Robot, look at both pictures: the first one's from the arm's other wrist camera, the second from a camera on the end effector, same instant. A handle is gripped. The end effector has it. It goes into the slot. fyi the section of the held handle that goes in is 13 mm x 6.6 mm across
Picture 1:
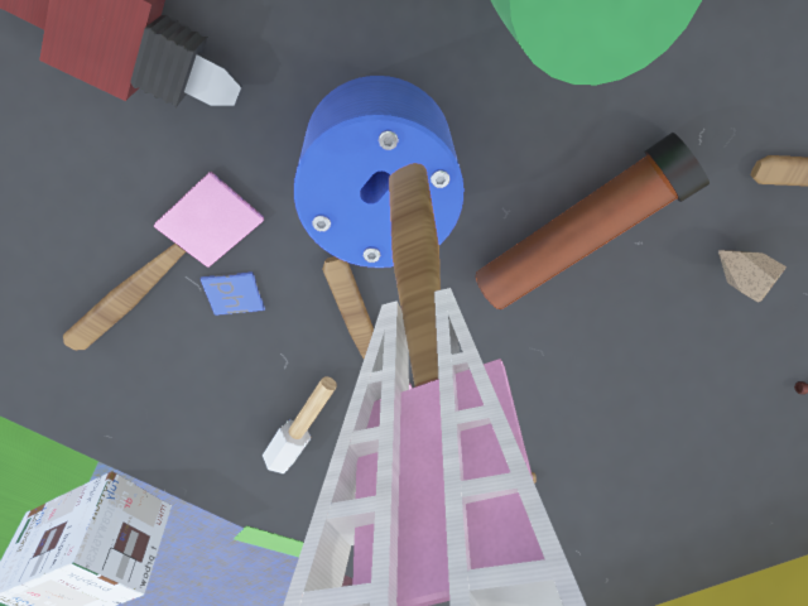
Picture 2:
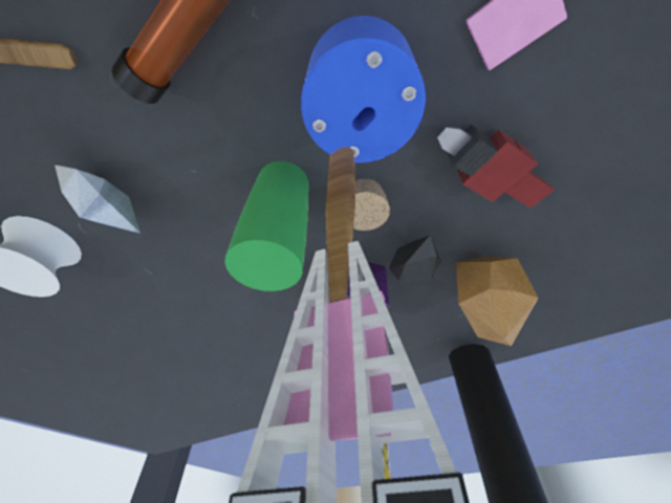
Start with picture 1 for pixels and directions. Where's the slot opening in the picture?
(376, 187)

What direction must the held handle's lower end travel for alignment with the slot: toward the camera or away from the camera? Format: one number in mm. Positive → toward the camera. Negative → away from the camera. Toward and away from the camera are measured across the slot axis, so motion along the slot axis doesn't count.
-11.5

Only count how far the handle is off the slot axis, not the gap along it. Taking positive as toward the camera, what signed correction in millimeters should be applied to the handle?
-11.5 mm

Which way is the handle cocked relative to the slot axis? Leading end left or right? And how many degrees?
0°

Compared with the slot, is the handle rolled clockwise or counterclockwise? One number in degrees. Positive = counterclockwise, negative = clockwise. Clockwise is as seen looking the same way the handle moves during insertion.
-27

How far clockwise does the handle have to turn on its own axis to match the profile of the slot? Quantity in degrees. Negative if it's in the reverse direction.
-27

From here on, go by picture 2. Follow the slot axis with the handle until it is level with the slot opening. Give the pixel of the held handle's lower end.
(342, 140)

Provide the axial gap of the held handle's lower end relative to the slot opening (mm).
11.6 mm

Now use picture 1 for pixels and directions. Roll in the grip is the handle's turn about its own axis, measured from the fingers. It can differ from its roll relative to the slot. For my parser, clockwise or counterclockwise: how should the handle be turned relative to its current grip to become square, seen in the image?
clockwise

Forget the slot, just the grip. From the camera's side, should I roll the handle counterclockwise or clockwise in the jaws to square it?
clockwise

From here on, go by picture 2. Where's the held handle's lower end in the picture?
(342, 151)

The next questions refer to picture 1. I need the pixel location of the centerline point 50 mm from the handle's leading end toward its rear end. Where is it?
(416, 257)

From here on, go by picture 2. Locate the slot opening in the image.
(363, 119)

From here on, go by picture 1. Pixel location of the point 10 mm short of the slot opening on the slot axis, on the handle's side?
(376, 201)

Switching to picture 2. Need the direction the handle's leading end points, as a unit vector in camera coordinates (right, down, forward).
[0.04, -0.72, 0.69]

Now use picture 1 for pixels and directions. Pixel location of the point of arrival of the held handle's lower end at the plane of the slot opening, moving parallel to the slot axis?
(405, 156)

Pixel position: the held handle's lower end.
(407, 171)

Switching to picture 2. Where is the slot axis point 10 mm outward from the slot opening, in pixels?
(364, 128)

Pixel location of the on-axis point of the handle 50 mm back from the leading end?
(340, 213)

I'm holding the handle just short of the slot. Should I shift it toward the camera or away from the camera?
I should shift it toward the camera.

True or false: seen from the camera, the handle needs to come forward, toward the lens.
True

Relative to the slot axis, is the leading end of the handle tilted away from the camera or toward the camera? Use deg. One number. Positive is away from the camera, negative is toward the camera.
0
